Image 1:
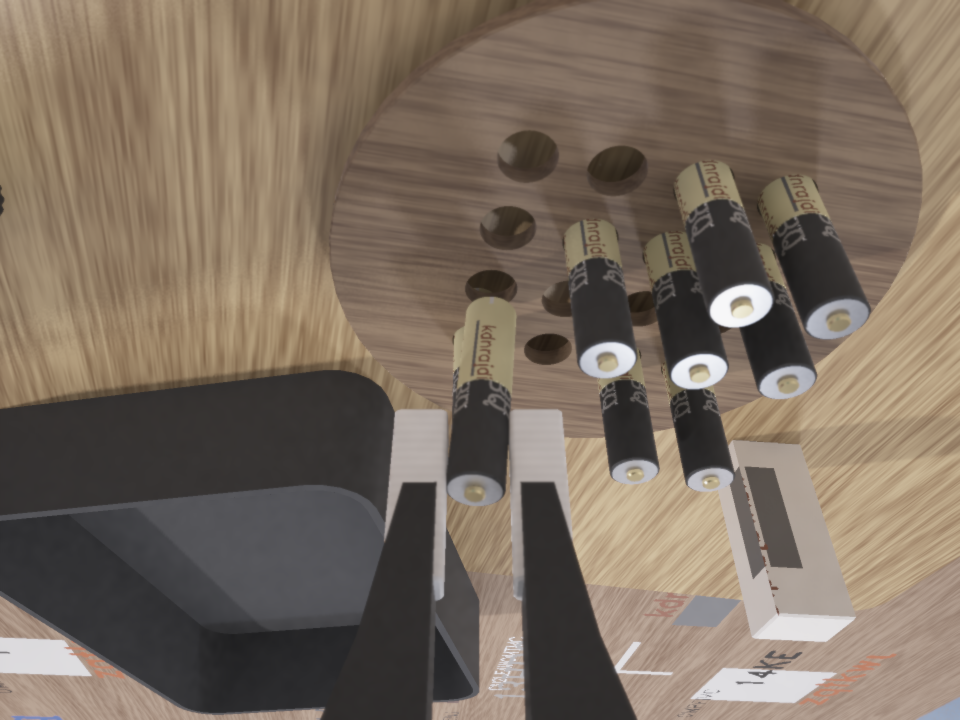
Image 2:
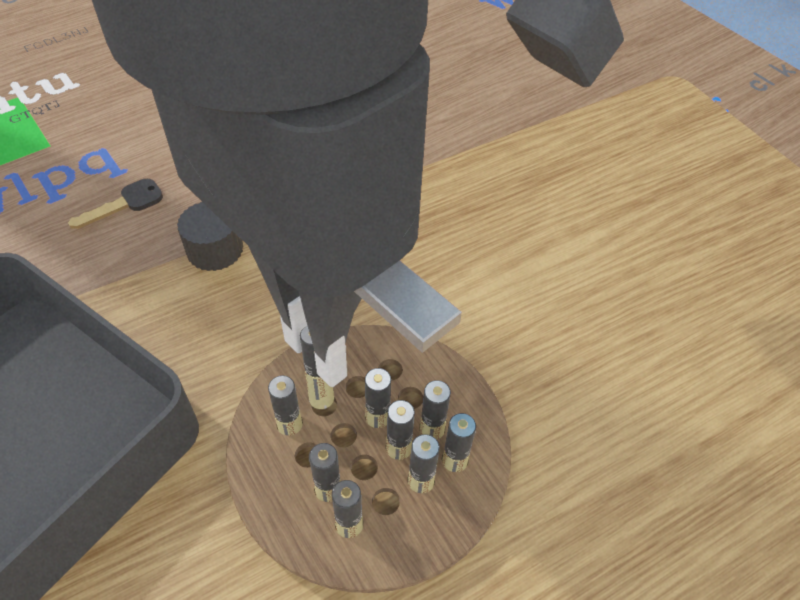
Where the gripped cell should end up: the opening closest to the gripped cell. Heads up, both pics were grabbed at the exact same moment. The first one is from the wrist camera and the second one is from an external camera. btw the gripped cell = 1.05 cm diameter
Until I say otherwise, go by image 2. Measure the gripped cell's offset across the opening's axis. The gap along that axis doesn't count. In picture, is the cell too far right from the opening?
No
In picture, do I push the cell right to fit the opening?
Yes
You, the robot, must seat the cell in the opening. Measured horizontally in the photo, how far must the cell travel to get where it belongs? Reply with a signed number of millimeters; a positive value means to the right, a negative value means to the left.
+0.9 mm
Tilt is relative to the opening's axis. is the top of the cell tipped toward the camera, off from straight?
no
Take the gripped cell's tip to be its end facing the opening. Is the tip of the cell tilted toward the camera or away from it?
toward
